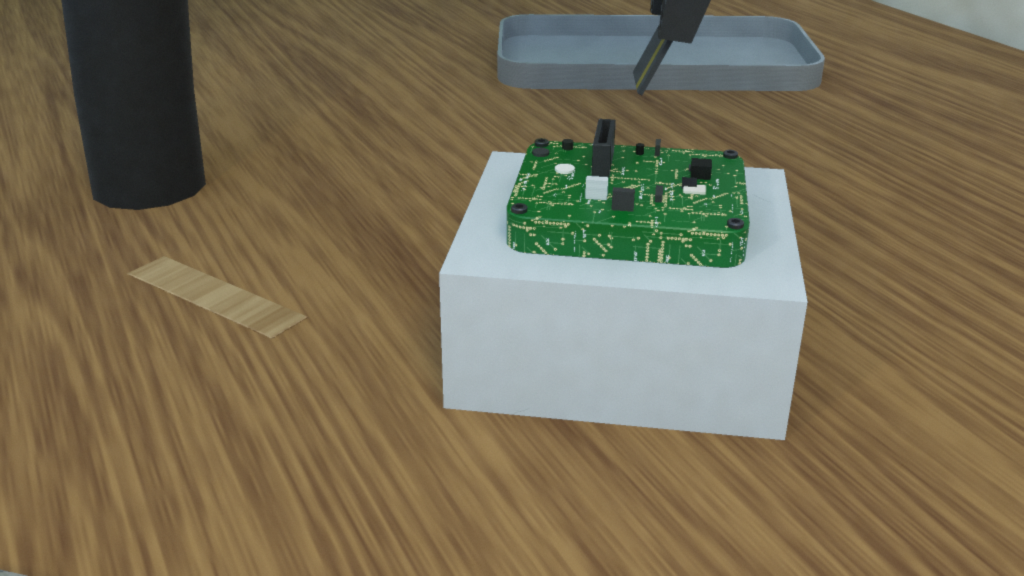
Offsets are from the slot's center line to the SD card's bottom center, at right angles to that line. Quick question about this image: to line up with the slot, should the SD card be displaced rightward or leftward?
It should be displaced leftward.
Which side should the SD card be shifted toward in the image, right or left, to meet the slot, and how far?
Left, 11.9 mm
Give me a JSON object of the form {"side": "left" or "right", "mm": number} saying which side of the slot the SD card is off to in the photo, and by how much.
{"side": "right", "mm": 11.9}
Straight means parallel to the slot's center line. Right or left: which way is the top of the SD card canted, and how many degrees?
Right, 25 degrees
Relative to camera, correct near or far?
Near
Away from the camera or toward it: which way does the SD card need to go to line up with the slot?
toward
